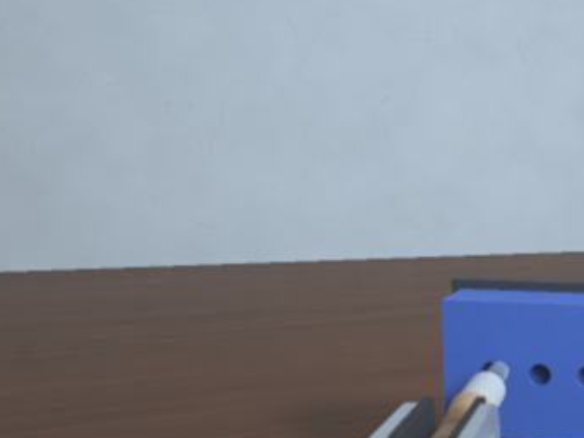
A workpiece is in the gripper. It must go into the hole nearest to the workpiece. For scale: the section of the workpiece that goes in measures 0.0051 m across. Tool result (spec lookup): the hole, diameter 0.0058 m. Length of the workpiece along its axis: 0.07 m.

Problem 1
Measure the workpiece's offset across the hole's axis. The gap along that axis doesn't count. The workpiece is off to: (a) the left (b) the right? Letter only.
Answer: b
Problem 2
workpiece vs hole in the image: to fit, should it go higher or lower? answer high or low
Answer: low
